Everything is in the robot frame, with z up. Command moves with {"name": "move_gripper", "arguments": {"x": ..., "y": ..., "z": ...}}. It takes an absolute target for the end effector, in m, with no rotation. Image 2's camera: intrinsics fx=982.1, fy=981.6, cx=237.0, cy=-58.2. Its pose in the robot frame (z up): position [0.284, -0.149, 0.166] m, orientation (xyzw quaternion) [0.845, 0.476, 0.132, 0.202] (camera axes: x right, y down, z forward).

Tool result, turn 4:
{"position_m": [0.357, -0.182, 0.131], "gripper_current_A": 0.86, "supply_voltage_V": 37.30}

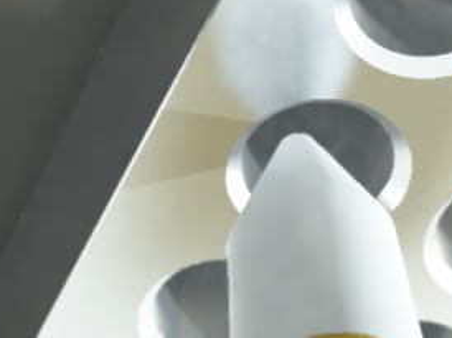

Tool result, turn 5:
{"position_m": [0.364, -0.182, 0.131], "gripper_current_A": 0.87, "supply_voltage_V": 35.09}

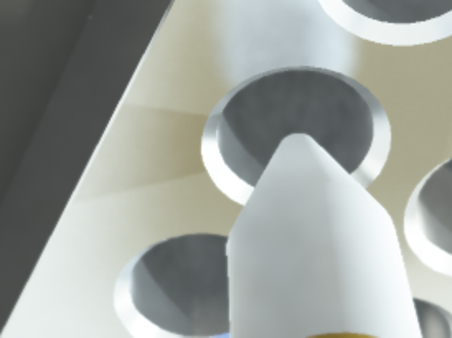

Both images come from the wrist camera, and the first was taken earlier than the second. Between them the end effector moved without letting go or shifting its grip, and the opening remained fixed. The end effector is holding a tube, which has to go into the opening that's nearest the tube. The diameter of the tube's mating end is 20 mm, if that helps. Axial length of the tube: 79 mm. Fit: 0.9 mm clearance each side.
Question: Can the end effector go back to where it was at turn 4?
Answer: {"name": "move_gripper", "arguments": {"x": 0.357, "y": -0.182, "z": 0.131}}
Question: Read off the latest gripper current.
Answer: 0.87 A
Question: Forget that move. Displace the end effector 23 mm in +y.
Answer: {"name": "move_gripper", "arguments": {"x": 0.364, "y": -0.159, "z": 0.131}}
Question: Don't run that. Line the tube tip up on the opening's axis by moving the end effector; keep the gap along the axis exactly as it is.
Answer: {"name": "move_gripper", "arguments": {"x": 0.365, "y": -0.182, "z": 0.131}}
